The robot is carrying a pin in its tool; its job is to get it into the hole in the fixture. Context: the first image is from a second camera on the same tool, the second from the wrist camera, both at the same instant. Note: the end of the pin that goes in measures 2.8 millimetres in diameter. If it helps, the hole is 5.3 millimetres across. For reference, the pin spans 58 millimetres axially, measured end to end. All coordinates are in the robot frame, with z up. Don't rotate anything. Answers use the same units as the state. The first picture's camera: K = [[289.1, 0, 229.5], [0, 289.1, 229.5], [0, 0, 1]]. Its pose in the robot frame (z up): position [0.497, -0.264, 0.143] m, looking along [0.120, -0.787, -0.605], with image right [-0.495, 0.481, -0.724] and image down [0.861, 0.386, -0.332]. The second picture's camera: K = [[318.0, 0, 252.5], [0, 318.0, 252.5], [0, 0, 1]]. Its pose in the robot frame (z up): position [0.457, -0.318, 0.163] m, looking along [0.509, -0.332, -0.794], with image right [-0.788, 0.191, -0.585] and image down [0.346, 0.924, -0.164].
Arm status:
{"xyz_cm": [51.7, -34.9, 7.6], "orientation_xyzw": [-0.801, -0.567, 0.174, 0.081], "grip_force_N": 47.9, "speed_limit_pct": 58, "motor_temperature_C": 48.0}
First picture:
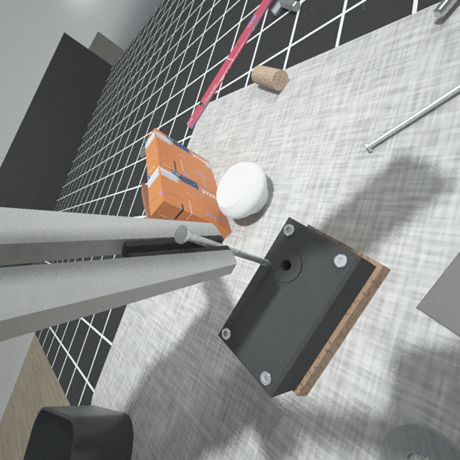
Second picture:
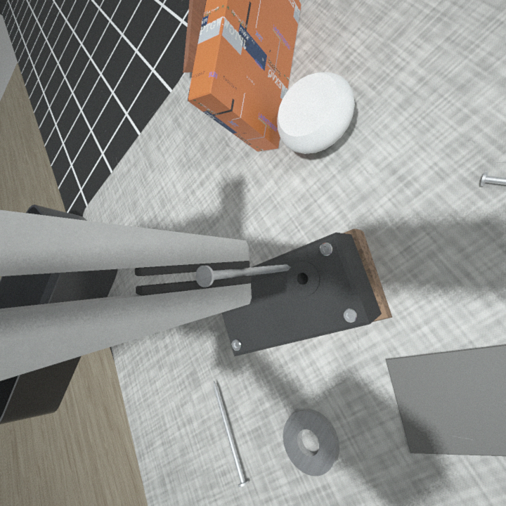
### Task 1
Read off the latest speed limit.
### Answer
58%
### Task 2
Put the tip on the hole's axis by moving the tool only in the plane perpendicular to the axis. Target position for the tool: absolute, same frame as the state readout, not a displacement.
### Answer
[51.3, -34.3, 7.5]
